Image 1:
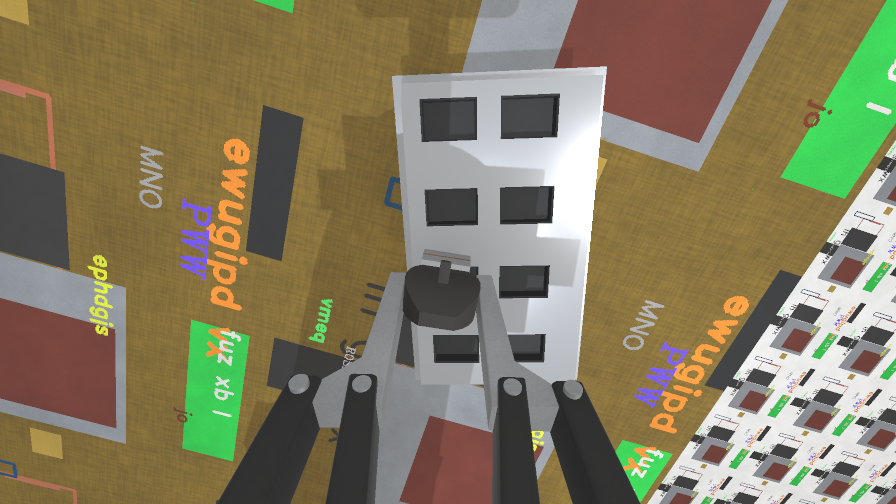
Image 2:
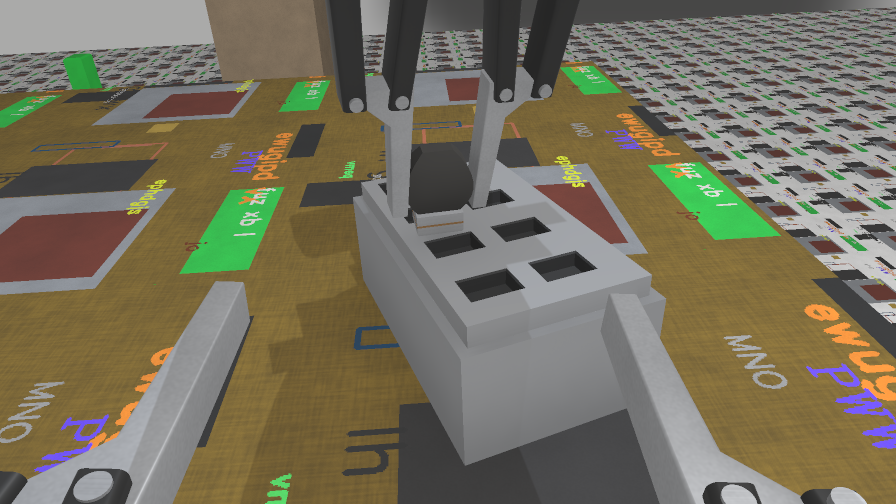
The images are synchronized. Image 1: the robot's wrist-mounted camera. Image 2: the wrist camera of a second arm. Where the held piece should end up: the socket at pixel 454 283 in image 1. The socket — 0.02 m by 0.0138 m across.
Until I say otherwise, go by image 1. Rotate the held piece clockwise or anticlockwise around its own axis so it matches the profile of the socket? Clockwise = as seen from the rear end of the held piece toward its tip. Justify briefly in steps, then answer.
Across its tip, its midline runs from (424, 261) to (466, 268)
Matched to the socket, that would run from (424, 265) to (467, 264)
So it's rolled about 11° clockwise
Answer: Anticlockwise
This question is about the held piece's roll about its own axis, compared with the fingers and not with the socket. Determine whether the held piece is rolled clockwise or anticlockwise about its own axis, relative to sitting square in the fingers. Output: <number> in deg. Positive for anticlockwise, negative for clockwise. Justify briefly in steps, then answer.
Across its tip, its midline runs from (424, 261) to (466, 268)
Square in the fingers, that would run from (424, 263) to (467, 266)
So it's rolled about 6° clockwise
Answer: -6
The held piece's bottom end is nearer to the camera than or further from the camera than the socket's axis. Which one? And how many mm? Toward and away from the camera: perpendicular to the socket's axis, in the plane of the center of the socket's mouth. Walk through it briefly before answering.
Image 1: tip at (445, 265), socket at (454, 283)
Image 2: tip at (437, 224), socket at (454, 244)
Let g be the gap along the axis, d the offset away from image 1's camera, and s the offset to the right in image 1
s ≈ -4.5 mm
In image 1 it looks -7.2 mm out along the axis: 0.39 g + 0.92 d + 0.04 s = -7.2
In image 2 it looks 8.4 mm out along the axis: 0.87 g - 0.47 d + 0.11 s = 8.4
Solving: g = 5.0 mm, d = -9.7 mm
Answer: Nearer, 9.7 mm
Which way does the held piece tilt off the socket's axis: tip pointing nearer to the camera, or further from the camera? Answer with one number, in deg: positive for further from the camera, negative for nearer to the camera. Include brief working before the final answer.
Tip at (445, 265)
30 mm back along its center line: (438, 309)
If it were straight, that would be at (440, 295)
The difference has a component of 14.5 px further from the camera
At about 2.73 px/mm, that's 14.5 / 2.73 = 5.3 mm
Its rear end leans asin(5.3 / 30) = 10° that way, so its tip points nearer to the camera
Answer: -10
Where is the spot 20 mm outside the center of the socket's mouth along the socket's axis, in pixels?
(452, 303)
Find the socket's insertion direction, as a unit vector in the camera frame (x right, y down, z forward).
[0.04, -0.30, 0.95]
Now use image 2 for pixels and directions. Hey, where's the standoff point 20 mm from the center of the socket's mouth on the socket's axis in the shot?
(452, 199)
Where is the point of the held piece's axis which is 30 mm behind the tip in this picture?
(436, 162)
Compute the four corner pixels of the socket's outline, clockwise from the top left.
(425, 242), (470, 232), (483, 246), (437, 257)
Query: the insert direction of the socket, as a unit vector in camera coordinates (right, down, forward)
[0.04, 0.87, 0.50]
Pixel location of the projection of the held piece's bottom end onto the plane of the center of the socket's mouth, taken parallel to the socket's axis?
(438, 235)
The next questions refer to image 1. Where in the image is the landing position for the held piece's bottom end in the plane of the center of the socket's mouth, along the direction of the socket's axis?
(446, 261)
